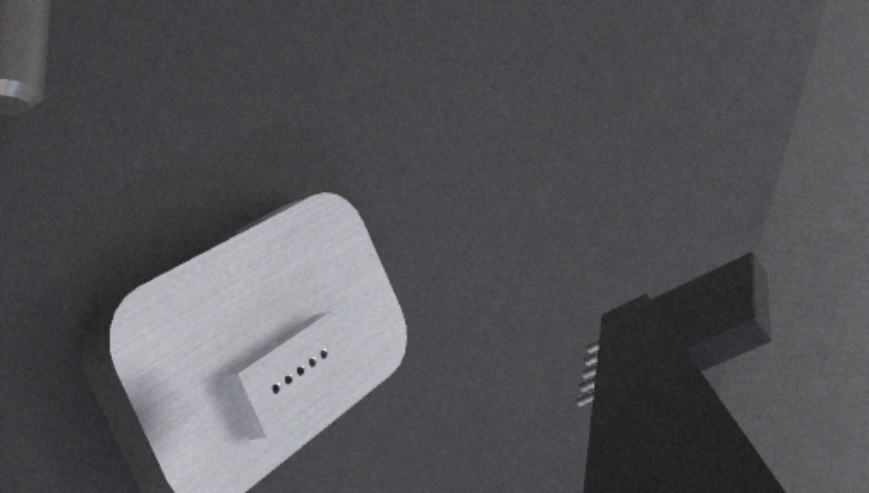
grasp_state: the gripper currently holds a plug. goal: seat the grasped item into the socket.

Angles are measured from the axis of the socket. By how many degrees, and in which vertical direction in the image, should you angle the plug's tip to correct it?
14° up

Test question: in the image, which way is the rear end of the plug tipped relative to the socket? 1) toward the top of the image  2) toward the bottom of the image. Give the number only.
1

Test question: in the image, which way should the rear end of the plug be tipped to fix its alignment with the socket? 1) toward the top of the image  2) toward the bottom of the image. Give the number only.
2

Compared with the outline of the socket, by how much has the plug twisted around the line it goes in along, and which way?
Anticlockwise, 14°.

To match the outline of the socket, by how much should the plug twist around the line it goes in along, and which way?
Clockwise, 14°.

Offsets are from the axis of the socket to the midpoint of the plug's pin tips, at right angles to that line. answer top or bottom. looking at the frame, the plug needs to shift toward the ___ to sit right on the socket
top

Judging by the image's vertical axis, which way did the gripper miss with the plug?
Down

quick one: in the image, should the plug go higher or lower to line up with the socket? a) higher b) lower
a

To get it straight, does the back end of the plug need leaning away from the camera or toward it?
Toward the camera

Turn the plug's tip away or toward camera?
away

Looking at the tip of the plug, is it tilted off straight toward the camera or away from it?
Toward

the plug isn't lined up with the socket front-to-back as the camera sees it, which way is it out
back, away from the camera

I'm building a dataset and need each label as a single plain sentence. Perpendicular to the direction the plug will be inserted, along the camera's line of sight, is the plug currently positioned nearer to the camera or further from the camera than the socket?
It is positioned further from the camera.

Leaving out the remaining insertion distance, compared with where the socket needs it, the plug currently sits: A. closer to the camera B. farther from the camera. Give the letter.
B
